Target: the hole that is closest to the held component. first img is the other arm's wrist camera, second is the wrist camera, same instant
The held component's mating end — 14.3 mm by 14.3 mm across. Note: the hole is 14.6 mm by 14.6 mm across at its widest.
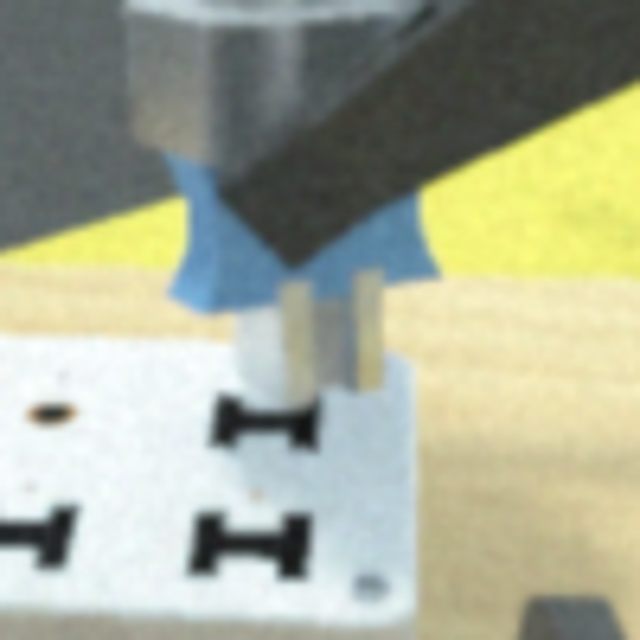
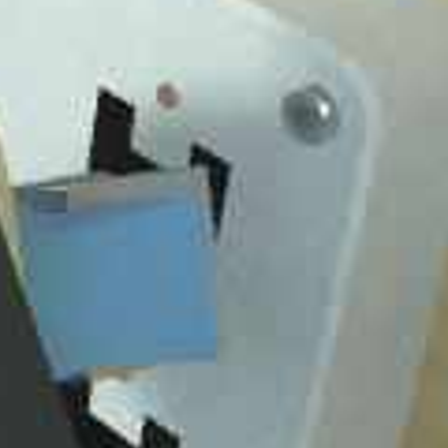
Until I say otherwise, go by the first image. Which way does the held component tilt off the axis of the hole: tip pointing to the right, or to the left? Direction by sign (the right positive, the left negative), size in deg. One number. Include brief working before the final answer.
Tip at (308, 385)
30 mm back along its center line: (302, 156)
If it were straight, that would be at (310, 171)
The difference has a component of 7.2 px to the left
At about 8.13 px/mm, that's 7.2 / 8.13 = 0.9 mm
Its tail end leans asin(0.9 / 30) = 2° that way, so its tip points to the right
Answer: 2
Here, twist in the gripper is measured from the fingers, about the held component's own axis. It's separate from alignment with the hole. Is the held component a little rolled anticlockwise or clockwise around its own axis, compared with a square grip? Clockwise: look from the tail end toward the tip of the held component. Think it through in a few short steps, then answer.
Across its tip, its midline runs from (261, 393) to (355, 377)
Square in the fingers, that would run from (256, 385) to (361, 385)
So it's rolled about 31° anticlockwise
Answer: Anticlockwise
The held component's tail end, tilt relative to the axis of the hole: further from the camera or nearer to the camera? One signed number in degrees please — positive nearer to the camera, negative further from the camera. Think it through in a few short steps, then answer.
If it were straight, the held component would be seen about 60° from end-on
It's seen about 72° from end-on
Its tail end leans 72 - 60 = 12° further from the camera, so its tip points nearer to the camera
Answer: -12
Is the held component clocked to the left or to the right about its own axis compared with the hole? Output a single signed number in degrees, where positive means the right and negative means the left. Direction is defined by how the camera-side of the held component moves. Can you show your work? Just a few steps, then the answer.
Across its tip, its midline runs from (261, 393) to (355, 377)
Matched to the hole, that would run from (256, 385) to (361, 385)
So it's rolled about 31° to the right
Answer: 31
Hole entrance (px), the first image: (265, 421)
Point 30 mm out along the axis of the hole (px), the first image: (264, 212)
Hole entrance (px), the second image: (151, 198)
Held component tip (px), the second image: (151, 257)
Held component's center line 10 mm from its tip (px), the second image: (64, 275)
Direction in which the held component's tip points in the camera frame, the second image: [0.78, -0.10, 0.61]
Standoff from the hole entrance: 5.8 mm
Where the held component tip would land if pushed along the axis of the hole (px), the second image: (201, 233)
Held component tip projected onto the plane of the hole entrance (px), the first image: (308, 424)
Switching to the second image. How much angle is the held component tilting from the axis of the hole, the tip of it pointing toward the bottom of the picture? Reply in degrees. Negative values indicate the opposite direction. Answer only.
10
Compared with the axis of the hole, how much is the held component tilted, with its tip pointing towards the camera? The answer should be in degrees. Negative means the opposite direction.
-8
